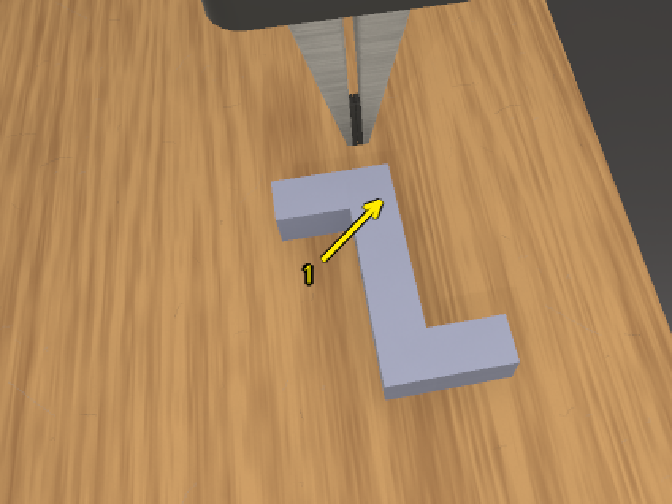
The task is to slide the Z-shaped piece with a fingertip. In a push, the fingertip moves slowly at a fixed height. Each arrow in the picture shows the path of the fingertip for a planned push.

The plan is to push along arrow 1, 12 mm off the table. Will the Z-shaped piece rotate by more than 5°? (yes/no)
yes
